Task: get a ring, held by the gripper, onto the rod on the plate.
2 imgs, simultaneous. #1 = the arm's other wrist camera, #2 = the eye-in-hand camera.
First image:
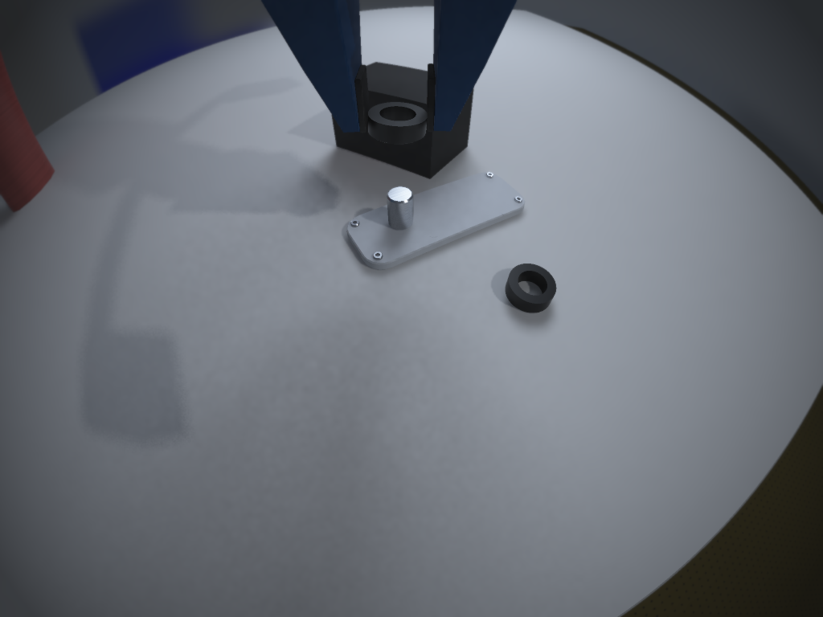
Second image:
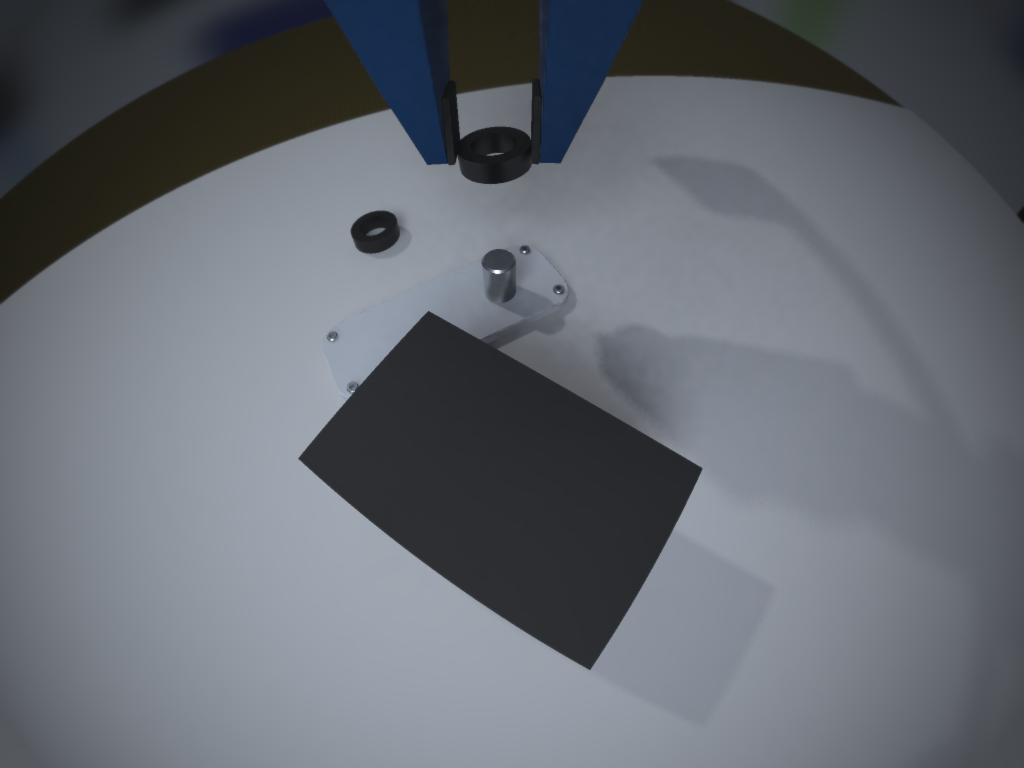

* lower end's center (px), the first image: [396, 130]
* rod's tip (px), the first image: [399, 193]
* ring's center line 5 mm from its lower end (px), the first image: [397, 118]
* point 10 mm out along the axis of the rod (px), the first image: [399, 175]
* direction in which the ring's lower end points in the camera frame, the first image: [-0.07, 0.55, 0.83]
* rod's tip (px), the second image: [498, 259]
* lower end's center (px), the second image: [496, 164]
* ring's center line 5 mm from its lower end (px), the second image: [494, 150]
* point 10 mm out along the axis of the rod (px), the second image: [497, 238]
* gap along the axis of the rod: 35 mm
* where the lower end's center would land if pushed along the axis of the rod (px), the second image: [499, 247]
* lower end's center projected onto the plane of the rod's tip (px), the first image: [399, 201]
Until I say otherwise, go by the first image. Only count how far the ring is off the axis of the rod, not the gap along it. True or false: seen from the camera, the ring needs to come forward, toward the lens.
False
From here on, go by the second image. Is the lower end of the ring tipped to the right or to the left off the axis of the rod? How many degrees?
right, 4°
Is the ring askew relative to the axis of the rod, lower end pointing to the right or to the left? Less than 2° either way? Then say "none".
right
